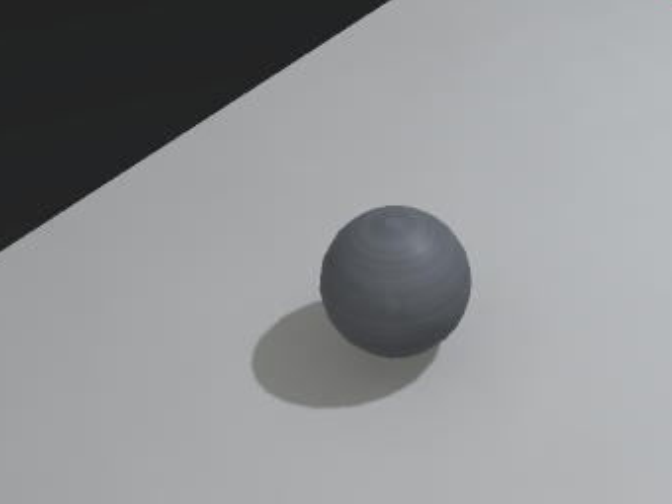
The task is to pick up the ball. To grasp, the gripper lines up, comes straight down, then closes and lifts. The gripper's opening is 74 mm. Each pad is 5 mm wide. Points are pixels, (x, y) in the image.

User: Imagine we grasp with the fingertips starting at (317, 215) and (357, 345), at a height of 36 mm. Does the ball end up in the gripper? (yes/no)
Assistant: no
